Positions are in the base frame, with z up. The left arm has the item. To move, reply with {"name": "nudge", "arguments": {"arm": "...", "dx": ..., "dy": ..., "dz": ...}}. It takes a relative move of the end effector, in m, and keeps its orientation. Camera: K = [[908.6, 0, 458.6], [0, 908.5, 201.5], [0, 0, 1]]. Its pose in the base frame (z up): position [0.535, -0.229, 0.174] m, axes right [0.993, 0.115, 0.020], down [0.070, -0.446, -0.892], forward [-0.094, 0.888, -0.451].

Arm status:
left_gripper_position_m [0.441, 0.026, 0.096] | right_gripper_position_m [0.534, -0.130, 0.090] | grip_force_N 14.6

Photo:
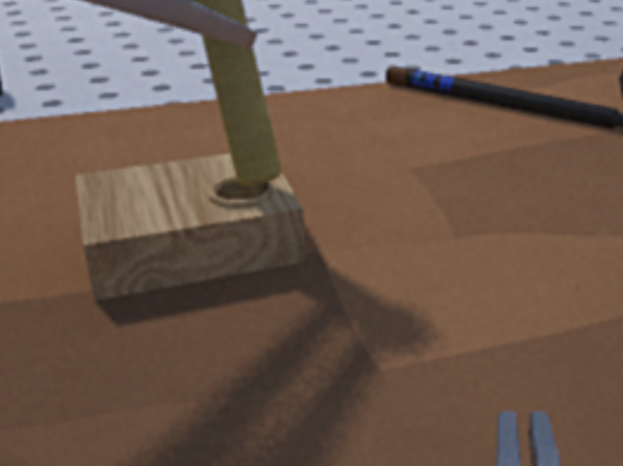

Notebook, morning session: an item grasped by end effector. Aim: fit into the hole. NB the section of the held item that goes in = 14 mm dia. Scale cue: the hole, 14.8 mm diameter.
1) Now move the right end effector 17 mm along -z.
{"name": "nudge", "arguments": {"arm": "right", "dx": 0.000, "dy": 0.000, "dz": -0.017}}
